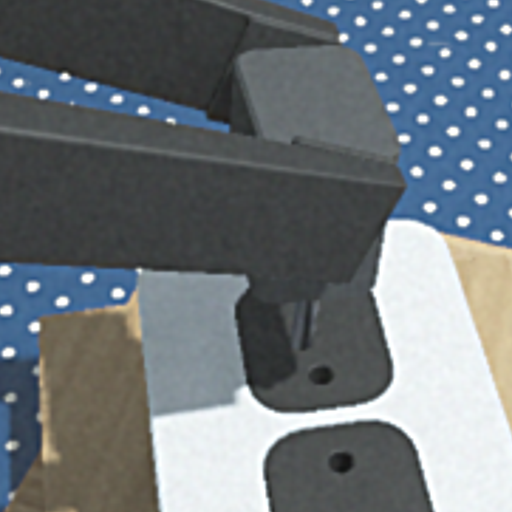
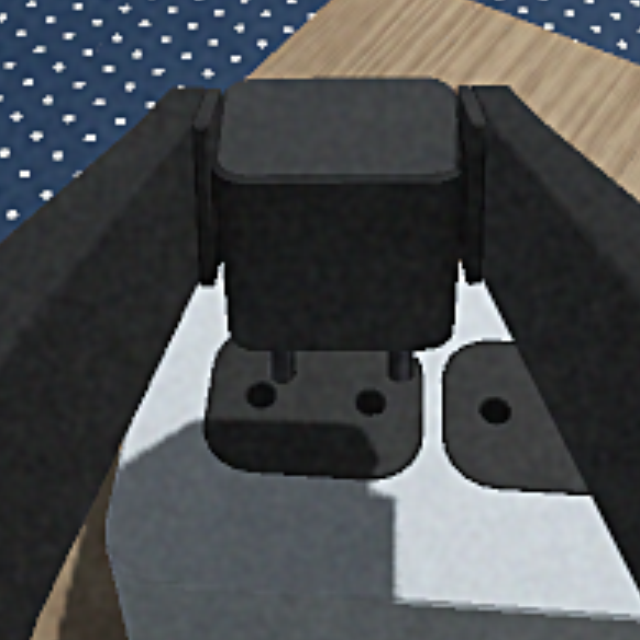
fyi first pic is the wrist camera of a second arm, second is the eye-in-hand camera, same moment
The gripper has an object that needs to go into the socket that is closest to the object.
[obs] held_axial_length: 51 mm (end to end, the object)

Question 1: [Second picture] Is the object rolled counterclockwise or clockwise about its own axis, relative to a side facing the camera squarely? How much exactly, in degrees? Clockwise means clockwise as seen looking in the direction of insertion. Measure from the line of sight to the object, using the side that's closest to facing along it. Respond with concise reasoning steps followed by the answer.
Across its bottom, its midline runs from (269, 375) to (413, 374)
Square to the camera, that would run from (269, 375) to (413, 374)
So it's rolled about 0°
=> 0°
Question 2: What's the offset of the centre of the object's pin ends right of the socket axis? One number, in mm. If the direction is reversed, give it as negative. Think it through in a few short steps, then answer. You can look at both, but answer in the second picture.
Bottom at (341, 375), socket at (315, 398)
Gap along the axis ≈ 15.0 mm
Pushed straight in, it lands at (338, 425)
Its miss has a component of 24.1 px right
Scale that way ≈ 5.81 px/mm
Offset = 24.1 / 5.81 = 4.1 mm
=> 4.1
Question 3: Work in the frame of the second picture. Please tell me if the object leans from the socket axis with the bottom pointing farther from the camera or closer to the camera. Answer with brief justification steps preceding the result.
If it were straight, the object would be seen about 34° from end-on
It's seen about 41° from end-on
Its top leans 41 - 34 = 7° farther from the camera, so its bottom points closer to the camera
=> closer
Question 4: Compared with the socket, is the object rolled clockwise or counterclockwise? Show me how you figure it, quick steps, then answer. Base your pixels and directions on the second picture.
Across its bottom, its midline runs from (269, 375) to (413, 374)
Matched to the socket, that would run from (270, 372) to (413, 377)
So it's rolled about 4° counterclockwise
=> counterclockwise
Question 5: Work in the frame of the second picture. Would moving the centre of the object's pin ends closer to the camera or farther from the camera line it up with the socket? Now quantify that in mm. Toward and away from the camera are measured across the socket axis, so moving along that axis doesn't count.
farther, 5.1 mm
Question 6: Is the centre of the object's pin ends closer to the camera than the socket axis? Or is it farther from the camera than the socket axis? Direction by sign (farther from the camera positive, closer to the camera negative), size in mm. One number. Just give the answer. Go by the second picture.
-5.1
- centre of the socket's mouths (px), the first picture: (312, 339)
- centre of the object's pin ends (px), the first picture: (290, 309)
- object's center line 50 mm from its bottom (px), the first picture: (315, 102)
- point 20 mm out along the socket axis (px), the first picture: (311, 272)
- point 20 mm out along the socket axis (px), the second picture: (317, 329)
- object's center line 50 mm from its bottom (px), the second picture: (339, 127)
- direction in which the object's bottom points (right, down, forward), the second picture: [0.01, 0.79, 0.61]
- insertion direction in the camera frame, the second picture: [-0.02, 0.71, 0.70]
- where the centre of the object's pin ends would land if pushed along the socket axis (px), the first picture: (292, 358)
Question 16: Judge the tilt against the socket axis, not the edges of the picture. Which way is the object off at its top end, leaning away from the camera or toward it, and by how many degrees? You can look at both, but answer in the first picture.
Away from the camera, 3°
